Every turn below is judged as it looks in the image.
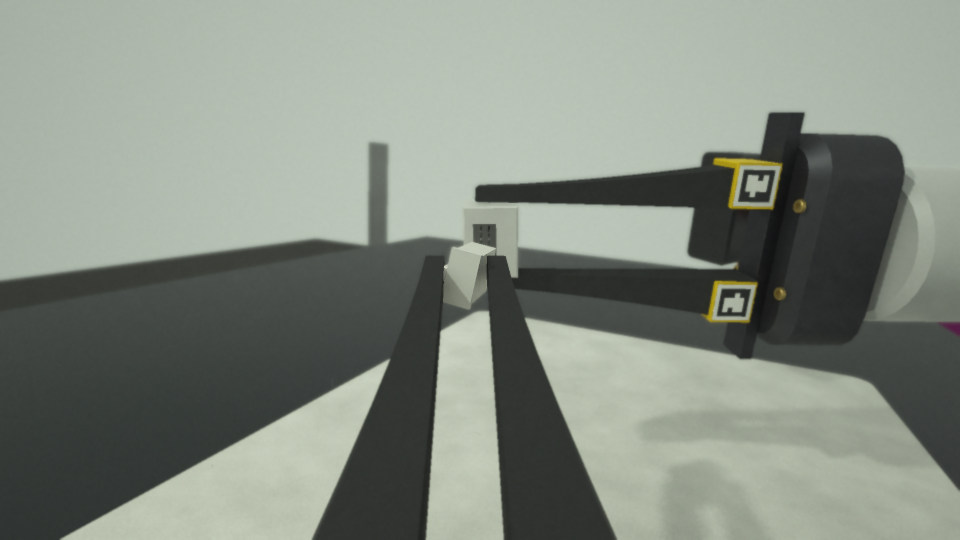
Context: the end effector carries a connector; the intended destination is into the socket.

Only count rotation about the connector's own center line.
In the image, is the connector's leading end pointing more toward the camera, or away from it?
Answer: Away
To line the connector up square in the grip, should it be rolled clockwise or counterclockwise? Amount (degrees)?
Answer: 13 degrees counterclockwise
